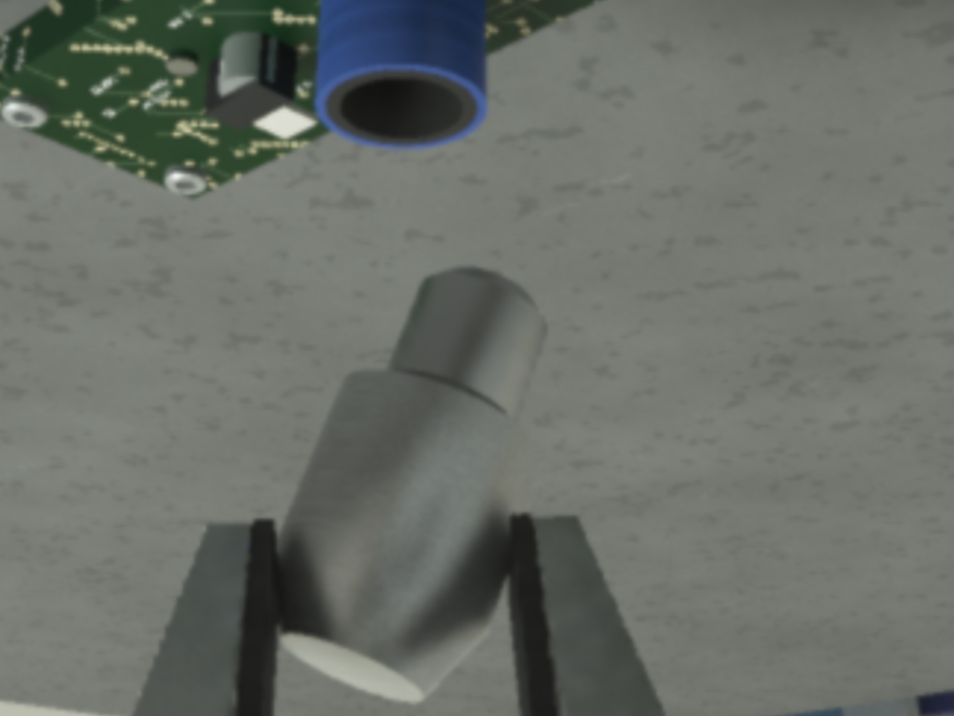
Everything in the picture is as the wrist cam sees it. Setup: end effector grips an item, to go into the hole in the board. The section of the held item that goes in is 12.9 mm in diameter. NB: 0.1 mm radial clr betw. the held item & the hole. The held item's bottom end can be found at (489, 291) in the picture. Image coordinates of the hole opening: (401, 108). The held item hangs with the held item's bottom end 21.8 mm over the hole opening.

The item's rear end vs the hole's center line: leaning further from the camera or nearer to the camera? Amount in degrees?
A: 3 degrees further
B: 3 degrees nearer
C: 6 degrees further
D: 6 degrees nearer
B
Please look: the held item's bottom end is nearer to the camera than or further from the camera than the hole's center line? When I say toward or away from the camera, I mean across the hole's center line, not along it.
Nearer
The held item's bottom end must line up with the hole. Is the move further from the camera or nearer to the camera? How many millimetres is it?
3.1 mm further
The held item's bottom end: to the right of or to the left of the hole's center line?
Right
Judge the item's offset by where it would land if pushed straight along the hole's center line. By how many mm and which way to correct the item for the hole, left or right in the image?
8.9 mm left
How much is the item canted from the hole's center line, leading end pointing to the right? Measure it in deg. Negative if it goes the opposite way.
19
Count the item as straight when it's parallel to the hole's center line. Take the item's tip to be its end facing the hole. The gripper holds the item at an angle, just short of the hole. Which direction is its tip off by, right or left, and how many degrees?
Right, 19 degrees
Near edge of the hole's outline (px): (399, 77)
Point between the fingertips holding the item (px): (393, 554)
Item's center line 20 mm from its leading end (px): (418, 486)
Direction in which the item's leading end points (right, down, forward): [0.35, -0.76, 0.55]
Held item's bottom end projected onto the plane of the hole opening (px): (486, 94)
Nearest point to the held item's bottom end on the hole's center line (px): (397, 303)
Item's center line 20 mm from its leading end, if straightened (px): (492, 503)
